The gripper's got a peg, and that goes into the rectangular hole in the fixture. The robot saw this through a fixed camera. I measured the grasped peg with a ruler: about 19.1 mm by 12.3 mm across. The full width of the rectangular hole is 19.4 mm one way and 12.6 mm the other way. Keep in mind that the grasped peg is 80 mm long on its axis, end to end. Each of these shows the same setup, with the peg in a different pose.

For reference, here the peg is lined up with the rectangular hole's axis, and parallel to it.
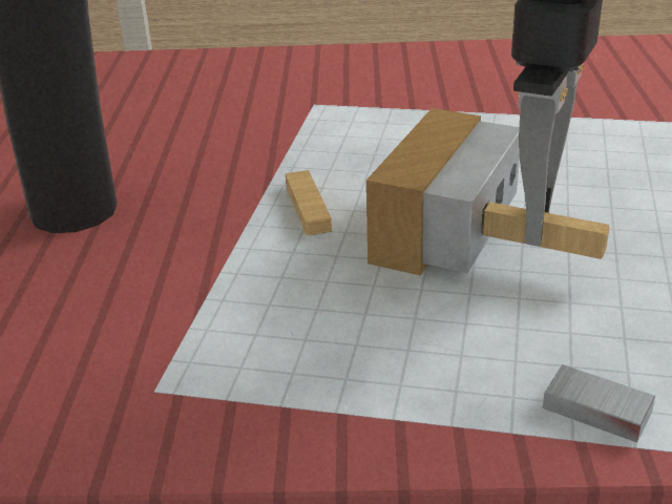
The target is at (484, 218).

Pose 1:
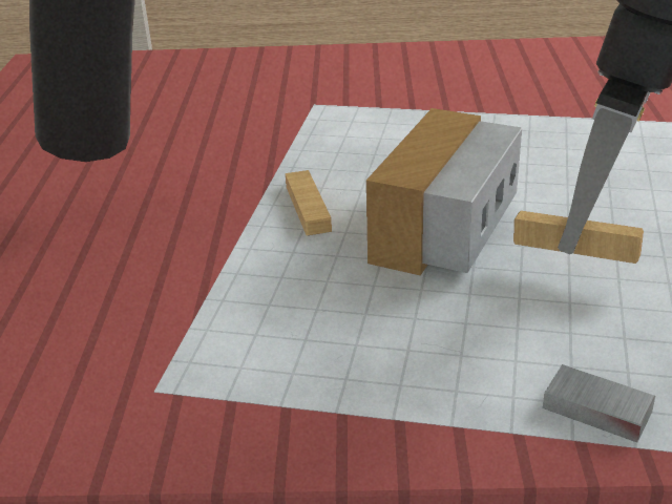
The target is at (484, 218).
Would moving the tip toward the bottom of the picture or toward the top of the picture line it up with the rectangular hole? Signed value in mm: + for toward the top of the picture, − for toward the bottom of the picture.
1.7

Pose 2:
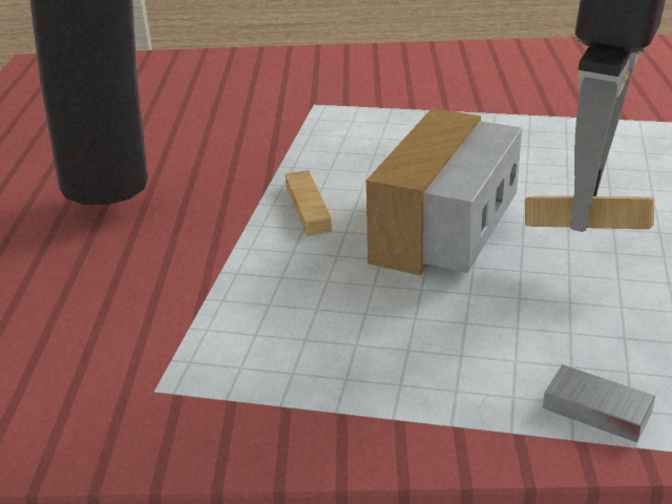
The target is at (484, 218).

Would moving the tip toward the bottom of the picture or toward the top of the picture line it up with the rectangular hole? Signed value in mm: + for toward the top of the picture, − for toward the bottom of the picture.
-10.2

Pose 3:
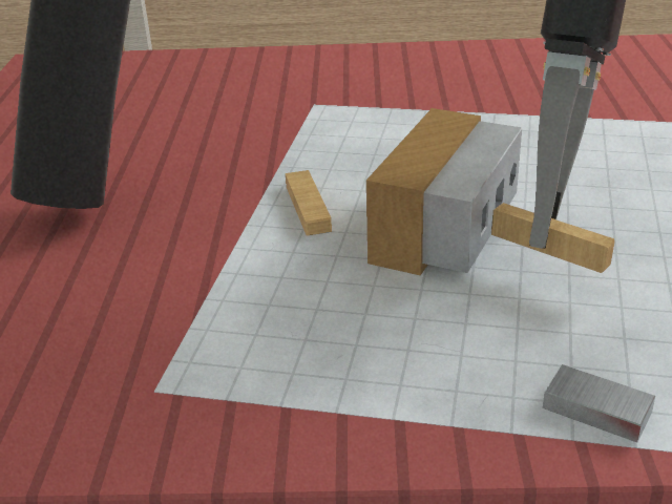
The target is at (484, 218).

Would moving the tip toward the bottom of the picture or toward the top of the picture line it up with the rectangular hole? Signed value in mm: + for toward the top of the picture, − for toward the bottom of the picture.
-1.4

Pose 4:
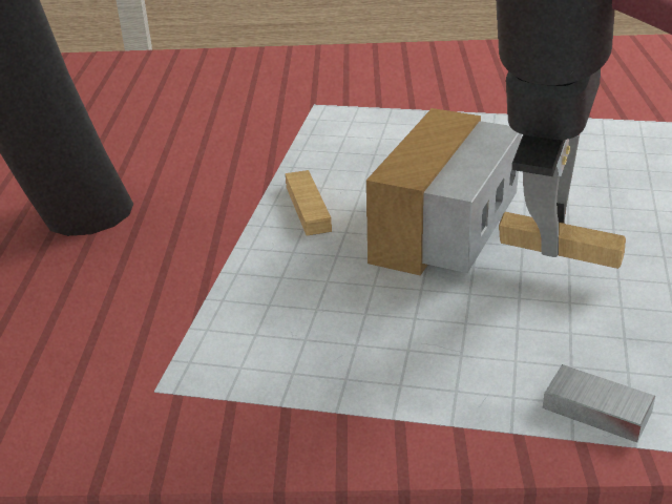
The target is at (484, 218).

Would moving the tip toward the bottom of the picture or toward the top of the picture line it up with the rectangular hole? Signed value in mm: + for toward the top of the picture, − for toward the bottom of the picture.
3.7

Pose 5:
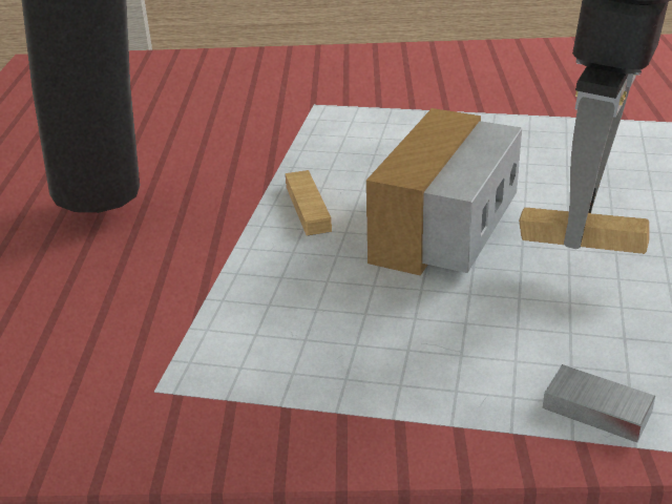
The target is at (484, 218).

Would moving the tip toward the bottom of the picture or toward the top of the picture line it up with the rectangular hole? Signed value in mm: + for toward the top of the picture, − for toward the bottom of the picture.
-1.2

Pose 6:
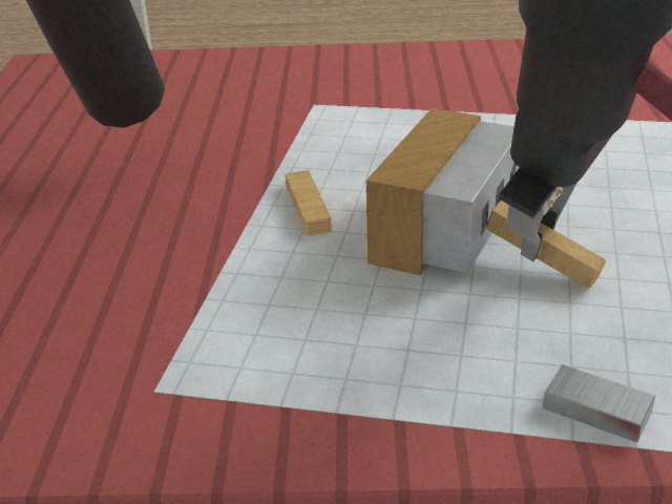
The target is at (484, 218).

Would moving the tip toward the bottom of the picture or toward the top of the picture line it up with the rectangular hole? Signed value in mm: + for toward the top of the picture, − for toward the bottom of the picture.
-3.8

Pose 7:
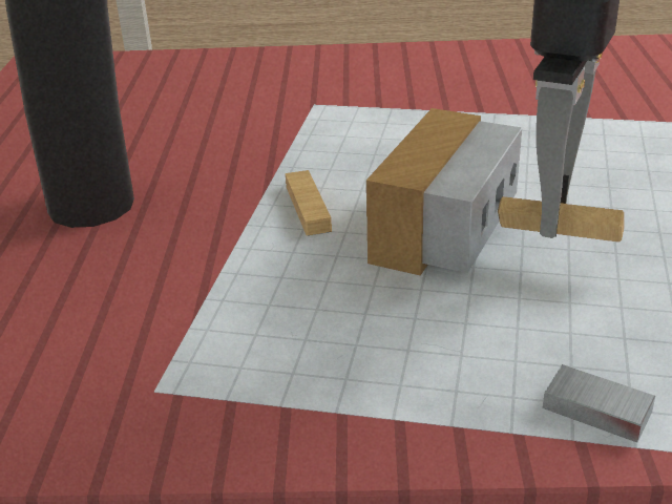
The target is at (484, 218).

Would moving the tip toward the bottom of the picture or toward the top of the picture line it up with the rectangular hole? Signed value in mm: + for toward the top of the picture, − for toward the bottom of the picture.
-6.3
